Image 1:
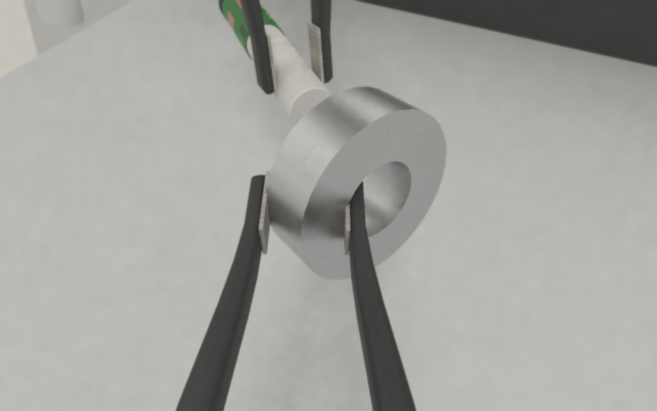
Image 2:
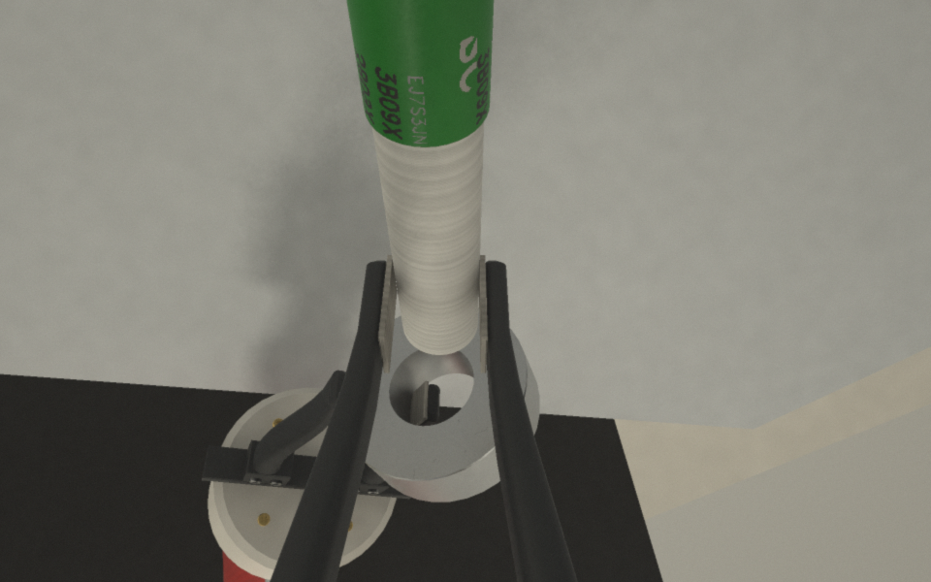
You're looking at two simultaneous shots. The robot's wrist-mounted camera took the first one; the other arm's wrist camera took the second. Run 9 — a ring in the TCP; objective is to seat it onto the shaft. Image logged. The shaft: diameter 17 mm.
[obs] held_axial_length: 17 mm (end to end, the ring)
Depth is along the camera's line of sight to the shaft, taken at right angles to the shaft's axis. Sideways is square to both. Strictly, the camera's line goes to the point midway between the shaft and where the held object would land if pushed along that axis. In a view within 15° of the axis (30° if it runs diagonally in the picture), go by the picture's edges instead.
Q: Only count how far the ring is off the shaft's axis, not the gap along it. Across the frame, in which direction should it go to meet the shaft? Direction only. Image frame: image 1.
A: right
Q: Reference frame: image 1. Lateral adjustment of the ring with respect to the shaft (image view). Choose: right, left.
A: Right
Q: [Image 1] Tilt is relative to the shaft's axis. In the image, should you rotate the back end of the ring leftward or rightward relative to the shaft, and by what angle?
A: Leftward, 16°
